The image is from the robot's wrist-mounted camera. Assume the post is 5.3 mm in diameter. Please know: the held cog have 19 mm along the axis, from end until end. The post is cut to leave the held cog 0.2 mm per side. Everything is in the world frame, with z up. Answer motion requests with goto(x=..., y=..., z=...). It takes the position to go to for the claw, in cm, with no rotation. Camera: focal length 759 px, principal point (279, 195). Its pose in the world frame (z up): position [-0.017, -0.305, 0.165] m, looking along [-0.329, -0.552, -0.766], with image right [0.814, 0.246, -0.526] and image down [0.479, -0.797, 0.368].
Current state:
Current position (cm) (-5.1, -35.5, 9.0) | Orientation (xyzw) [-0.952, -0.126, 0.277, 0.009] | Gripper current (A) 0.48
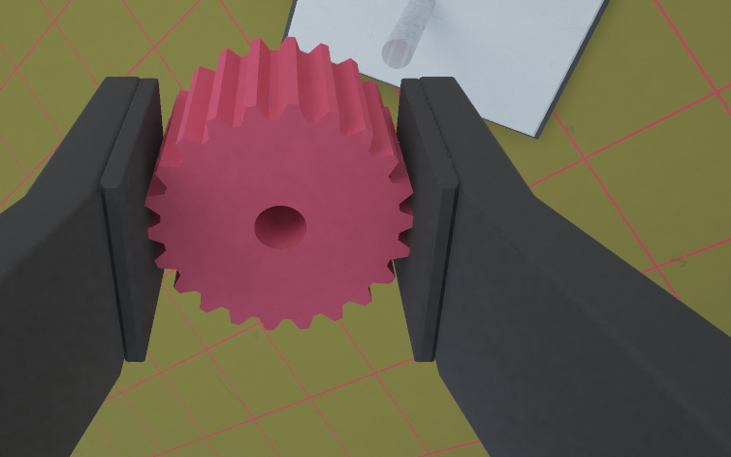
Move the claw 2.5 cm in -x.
goto(x=-7.6, y=-35.5, z=9.0)
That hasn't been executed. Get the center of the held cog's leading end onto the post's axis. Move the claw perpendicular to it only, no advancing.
goto(x=-4.3, y=-35.4, z=8.8)
